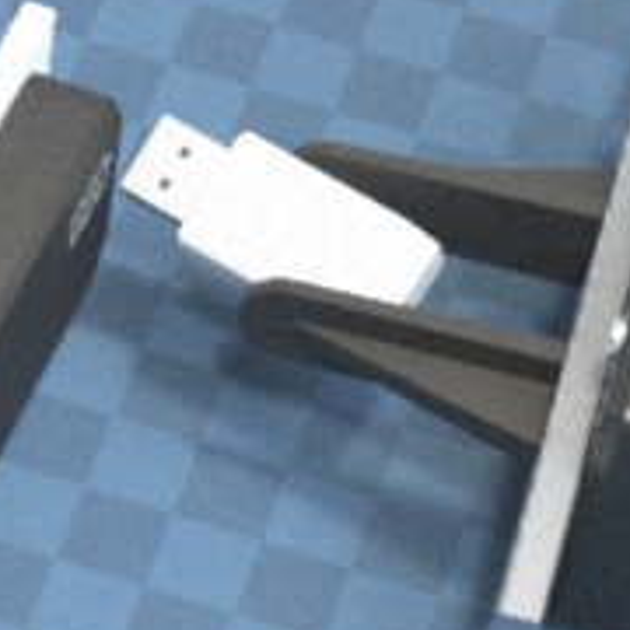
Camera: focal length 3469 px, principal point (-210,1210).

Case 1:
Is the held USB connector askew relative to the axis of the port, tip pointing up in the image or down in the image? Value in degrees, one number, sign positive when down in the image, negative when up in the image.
-9

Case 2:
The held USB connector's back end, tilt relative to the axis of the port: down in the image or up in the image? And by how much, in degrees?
Down, 9 degrees

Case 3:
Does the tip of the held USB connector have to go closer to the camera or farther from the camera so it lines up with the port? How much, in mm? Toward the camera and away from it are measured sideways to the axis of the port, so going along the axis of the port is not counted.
Unclear from this view: probably between 13.0 mm closer and 1.0 mm closer. A closer look or another angle would help.

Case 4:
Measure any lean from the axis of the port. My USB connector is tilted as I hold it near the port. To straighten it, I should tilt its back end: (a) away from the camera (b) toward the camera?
a

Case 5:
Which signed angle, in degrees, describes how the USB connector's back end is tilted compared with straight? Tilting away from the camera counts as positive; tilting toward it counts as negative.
-7°

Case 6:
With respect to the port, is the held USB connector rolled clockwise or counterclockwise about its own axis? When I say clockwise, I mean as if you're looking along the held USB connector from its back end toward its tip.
Counterclockwise

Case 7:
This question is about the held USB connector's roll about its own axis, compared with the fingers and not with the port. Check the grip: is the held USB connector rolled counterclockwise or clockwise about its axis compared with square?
Counterclockwise
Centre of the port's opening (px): (89,200)
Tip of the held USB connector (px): (144,155)
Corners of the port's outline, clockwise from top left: (107,158), (104,181), (71,242), (74,219)
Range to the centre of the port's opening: 52.4 cm
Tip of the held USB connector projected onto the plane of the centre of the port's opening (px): (118,145)
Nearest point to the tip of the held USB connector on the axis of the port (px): (115,209)
